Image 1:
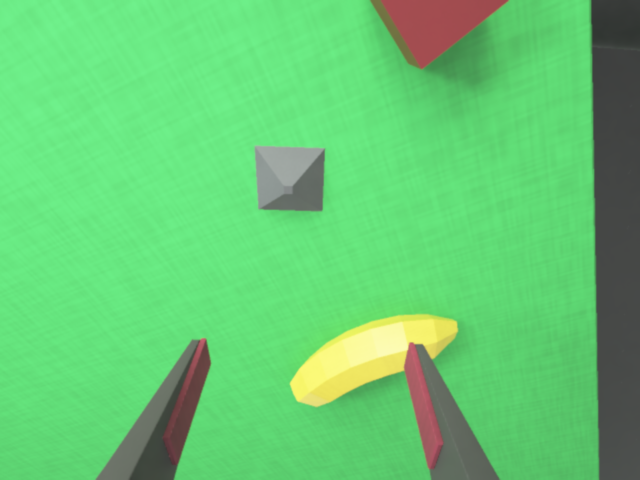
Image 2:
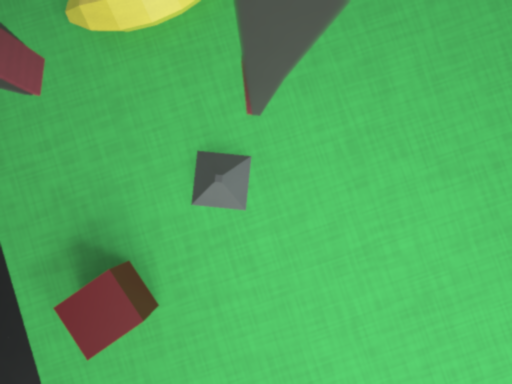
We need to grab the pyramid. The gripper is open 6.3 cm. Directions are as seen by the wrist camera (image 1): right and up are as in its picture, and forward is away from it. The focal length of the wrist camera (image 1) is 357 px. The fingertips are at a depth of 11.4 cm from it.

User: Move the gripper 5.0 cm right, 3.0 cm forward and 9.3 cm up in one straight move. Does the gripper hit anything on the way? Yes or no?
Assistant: No
